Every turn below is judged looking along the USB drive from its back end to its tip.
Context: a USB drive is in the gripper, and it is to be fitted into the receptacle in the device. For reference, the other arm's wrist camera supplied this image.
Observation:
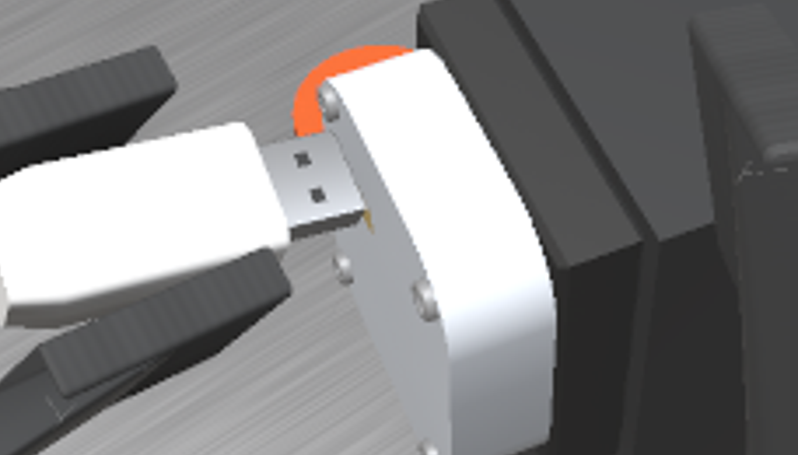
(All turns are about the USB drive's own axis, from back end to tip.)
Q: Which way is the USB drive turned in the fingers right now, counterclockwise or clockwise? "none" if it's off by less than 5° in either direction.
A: Counterclockwise
